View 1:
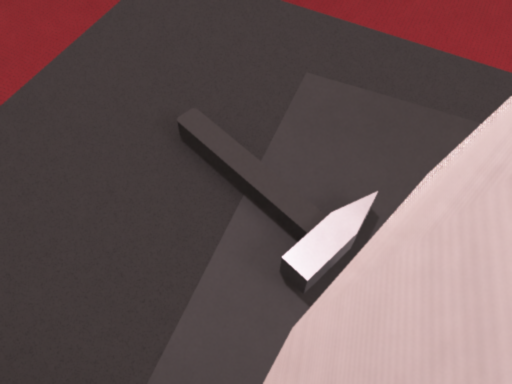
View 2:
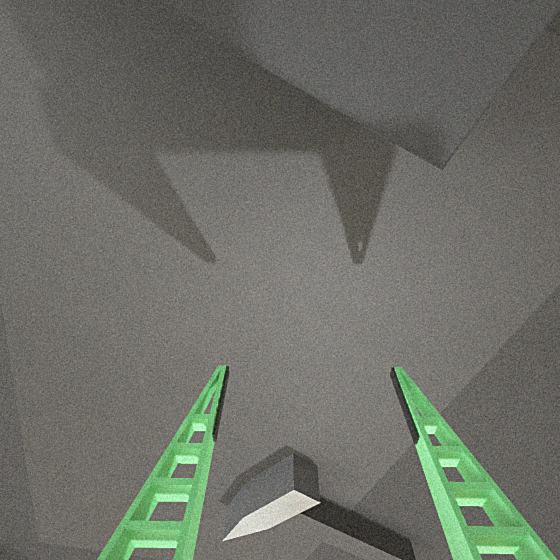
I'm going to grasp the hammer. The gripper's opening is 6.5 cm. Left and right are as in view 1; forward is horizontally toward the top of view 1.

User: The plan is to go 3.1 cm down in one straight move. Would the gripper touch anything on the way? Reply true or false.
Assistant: false
